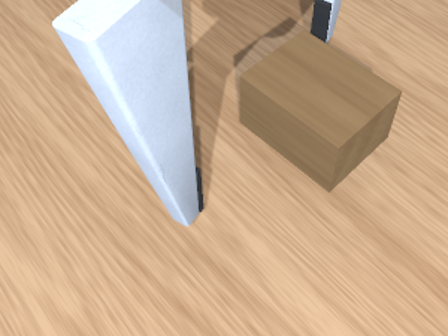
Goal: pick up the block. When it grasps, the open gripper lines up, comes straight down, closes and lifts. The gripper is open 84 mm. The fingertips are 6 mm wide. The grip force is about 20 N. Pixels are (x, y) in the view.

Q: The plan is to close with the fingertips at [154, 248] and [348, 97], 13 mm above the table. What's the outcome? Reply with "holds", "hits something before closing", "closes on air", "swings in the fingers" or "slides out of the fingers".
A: hits something before closing
